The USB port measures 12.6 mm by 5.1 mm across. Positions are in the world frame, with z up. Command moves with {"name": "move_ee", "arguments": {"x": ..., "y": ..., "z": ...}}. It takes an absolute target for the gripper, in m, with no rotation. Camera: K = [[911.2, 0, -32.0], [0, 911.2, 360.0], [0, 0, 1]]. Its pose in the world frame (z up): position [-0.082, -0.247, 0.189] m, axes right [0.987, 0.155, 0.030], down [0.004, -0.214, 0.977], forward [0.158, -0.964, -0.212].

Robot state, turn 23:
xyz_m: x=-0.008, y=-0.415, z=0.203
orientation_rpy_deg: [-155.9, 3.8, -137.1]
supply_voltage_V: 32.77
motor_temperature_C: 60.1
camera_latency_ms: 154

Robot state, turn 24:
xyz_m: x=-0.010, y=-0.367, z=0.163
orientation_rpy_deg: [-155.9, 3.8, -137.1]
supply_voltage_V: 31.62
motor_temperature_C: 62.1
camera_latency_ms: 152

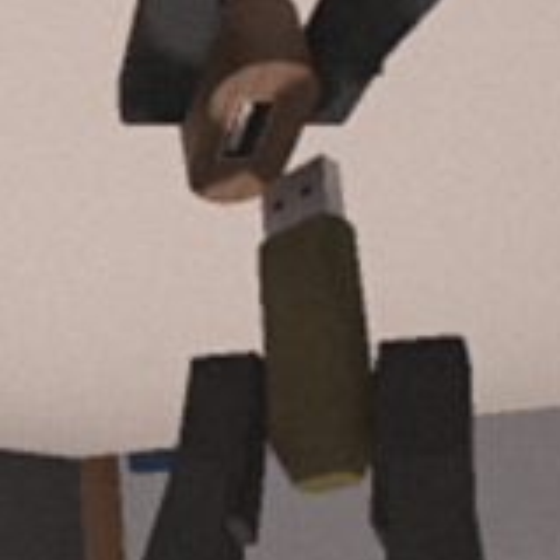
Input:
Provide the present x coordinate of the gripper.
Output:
-0.010 m
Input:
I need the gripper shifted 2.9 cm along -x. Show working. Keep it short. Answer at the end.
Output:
Now at x=-0.010, y=-0.367, z=0.163
Move by x=-0.029, y=0.000, z=0.000
x: -0.010 - 0.029 = -0.039
y: -0.367 + 0.000 = -0.367
z: 0.163 + 0.000 = 0.163
So: {"name": "move_ee", "arguments": {"x": -0.039, "y": -0.367, "z": 0.163}}
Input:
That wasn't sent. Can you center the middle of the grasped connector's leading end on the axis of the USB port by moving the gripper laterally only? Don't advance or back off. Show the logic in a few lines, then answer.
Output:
Now at x=-0.010, y=-0.367, z=0.163
Move by x=-0.012, y=0.006, z=-0.003
x: -0.010 - 0.012 = -0.022
y: -0.367 + 0.006 = -0.361
z: 0.163 - 0.003 = 0.160
So: {"name": "move_ee", "arguments": {"x": -0.022, "y": -0.361, "z": 0.160}}
